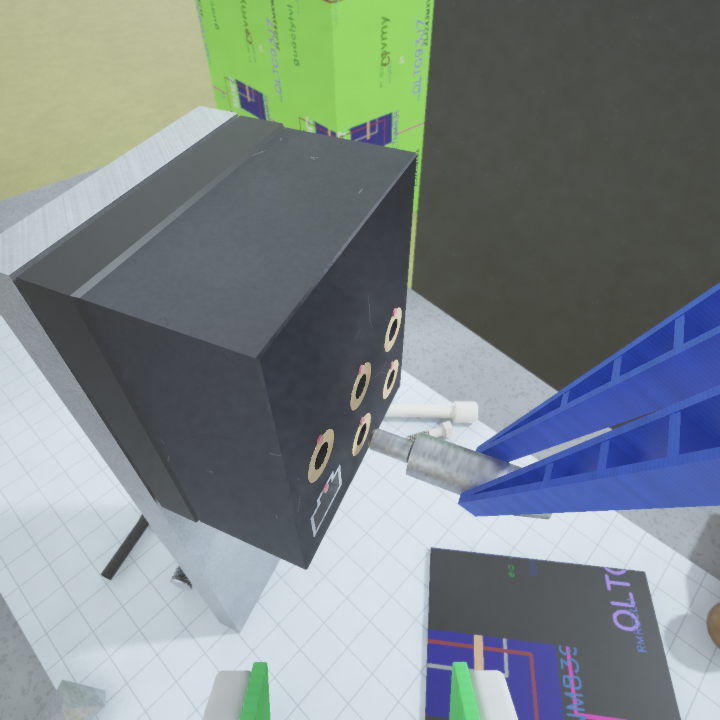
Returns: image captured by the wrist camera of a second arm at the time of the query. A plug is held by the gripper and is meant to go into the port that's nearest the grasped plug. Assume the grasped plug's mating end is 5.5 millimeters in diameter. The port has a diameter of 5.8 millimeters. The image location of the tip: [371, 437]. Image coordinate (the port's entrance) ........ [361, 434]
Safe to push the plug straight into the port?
Yes. It's lined up and straight, so push it straight in.
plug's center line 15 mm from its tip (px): [429, 459]
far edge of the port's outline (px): [364, 435]
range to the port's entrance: 12.9 cm
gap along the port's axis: 2.5 mm
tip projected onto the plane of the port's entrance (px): [361, 434]
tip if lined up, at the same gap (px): [371, 437]
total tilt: 0°
